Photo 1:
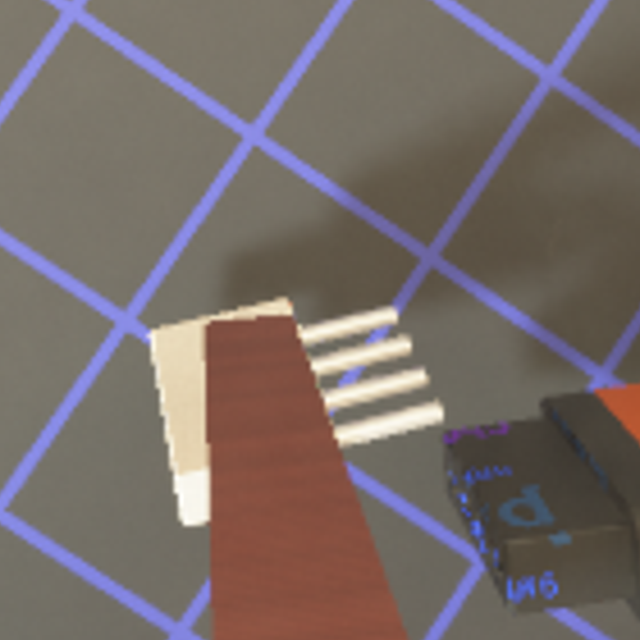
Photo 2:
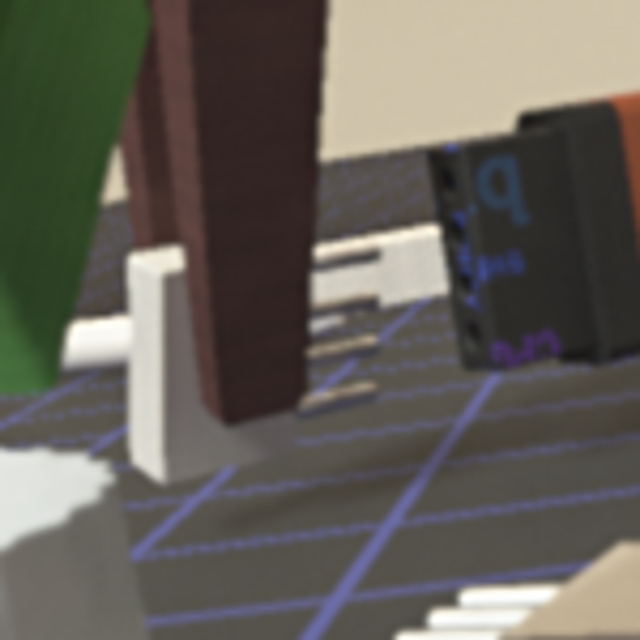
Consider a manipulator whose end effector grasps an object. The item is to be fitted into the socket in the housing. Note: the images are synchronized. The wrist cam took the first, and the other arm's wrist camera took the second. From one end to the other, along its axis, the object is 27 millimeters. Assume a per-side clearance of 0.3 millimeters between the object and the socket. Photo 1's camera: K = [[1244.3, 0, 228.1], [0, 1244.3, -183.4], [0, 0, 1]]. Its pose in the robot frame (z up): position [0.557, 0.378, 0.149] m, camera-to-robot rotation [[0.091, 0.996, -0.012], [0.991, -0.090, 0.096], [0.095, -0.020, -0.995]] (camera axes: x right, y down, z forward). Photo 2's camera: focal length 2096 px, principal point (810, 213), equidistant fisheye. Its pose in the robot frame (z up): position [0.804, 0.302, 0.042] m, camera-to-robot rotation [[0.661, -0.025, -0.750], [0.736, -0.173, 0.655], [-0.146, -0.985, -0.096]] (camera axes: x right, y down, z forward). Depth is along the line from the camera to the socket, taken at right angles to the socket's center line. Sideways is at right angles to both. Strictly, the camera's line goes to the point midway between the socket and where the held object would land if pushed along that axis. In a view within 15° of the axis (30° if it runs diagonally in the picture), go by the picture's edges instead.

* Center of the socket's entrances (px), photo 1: (472, 516)

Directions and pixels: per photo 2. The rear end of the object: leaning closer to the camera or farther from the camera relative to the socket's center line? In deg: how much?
Closer, 5 degrees

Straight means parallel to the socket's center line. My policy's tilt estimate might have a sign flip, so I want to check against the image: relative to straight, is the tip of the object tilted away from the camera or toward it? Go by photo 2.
The tip is tilted away from the camera.

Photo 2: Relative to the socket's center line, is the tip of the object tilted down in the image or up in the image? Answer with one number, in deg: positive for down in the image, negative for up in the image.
+1
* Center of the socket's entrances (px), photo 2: (460, 260)
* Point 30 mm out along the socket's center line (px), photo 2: (186, 321)
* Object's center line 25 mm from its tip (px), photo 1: (187, 416)

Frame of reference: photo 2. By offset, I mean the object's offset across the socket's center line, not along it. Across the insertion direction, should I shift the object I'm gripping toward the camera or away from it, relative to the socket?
I should shift it toward the camera.
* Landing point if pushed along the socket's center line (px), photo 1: (443, 356)

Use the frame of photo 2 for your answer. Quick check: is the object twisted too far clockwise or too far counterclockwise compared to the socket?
clockwise

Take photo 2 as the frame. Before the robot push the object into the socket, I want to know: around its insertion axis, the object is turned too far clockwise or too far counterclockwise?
Too far clockwise
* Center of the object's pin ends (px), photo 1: (416, 360)
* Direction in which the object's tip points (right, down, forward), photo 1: [0.98, -0.18, 0.13]
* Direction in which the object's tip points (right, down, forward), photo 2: [0.68, -0.14, 0.72]
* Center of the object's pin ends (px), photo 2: (374, 323)
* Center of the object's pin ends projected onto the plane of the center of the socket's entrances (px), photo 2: (399, 317)
